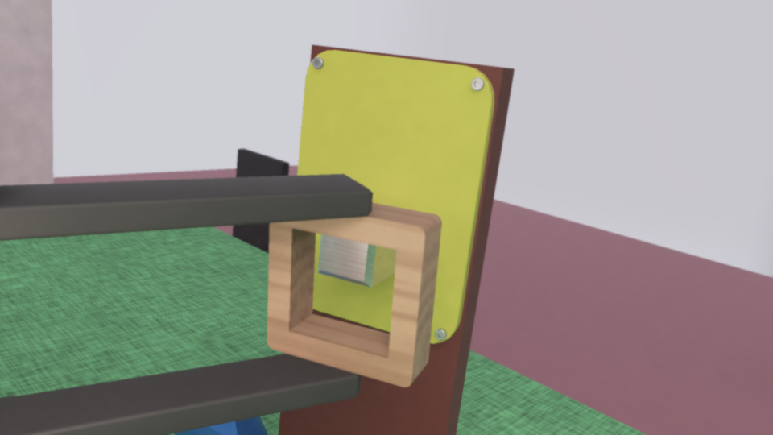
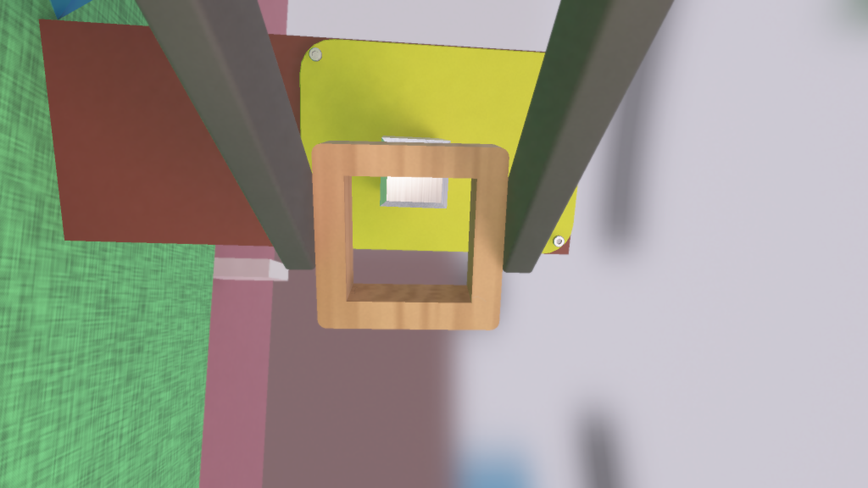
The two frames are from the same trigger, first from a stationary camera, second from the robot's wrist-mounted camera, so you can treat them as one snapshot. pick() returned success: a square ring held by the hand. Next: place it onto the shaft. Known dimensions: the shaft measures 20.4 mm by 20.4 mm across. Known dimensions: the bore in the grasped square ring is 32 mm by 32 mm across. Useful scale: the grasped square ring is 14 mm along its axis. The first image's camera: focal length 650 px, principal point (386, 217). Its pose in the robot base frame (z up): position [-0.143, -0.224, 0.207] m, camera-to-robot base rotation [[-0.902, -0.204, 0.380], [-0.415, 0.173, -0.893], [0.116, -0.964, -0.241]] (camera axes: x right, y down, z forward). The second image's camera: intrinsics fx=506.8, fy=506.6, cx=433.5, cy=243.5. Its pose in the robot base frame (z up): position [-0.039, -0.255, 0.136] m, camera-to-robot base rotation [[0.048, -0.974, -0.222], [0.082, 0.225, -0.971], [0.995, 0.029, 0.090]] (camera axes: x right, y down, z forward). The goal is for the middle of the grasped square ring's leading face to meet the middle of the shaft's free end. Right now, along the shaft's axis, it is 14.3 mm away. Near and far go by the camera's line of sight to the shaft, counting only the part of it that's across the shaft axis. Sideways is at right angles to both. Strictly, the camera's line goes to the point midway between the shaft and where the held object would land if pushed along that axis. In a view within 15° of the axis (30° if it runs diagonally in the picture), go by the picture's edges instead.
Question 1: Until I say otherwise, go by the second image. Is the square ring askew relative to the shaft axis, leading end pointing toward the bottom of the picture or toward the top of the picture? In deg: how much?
1 degree up
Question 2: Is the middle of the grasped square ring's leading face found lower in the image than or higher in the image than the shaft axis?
Lower
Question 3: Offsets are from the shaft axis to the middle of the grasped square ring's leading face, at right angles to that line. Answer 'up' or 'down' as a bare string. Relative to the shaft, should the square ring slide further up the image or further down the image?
up
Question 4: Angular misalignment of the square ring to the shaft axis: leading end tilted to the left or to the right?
Right
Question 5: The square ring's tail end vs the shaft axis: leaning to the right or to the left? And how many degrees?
3 degrees left
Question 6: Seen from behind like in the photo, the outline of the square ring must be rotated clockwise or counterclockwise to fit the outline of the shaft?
clockwise
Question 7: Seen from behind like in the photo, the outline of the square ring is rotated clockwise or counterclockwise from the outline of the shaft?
counterclockwise
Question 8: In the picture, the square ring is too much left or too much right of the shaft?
Too much left
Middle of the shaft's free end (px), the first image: (344, 252)
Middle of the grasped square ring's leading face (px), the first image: (361, 277)
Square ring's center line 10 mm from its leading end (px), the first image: (346, 288)
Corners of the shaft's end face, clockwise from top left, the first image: (324, 222), (369, 233), (363, 281), (320, 270)
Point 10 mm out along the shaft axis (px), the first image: (329, 259)
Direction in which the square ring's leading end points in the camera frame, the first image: [0.39, -0.23, 0.89]
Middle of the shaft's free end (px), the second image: (415, 174)
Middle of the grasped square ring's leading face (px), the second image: (410, 229)
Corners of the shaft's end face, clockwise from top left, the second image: (388, 144), (444, 147), (441, 202), (386, 200)
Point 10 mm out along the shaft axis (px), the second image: (416, 177)
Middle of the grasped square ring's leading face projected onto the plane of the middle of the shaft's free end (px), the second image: (409, 219)
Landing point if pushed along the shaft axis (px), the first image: (381, 265)
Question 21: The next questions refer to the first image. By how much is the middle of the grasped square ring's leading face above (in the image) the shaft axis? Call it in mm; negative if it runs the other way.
-9.3
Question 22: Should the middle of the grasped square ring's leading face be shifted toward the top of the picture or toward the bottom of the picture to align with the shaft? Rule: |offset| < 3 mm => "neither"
Up
